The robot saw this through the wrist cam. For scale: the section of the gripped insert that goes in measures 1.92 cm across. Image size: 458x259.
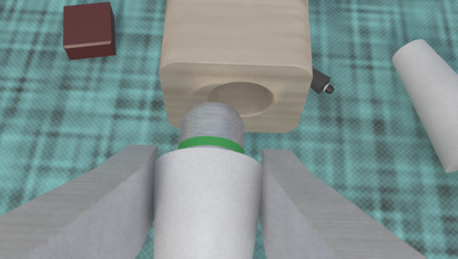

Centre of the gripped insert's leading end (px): (213, 115)
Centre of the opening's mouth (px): (241, 100)
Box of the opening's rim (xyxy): [209, 82, 273, 116]
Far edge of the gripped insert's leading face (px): (213, 127)
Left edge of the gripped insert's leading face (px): (188, 113)
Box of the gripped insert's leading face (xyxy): [188, 101, 238, 127]
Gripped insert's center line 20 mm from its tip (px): (209, 176)
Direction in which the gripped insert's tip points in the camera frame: [0.05, -0.88, 0.47]
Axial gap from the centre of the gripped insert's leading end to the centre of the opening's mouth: 11 mm
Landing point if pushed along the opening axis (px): (214, 86)

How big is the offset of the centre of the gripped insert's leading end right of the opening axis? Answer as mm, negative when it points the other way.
-9

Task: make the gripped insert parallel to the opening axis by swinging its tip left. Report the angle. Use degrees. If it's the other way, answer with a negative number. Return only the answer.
1

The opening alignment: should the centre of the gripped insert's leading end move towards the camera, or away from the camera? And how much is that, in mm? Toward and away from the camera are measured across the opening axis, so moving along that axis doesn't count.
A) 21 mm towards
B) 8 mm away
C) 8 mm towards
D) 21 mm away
B

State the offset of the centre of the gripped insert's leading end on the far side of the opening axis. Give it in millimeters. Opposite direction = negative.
-8
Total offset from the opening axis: 12 mm
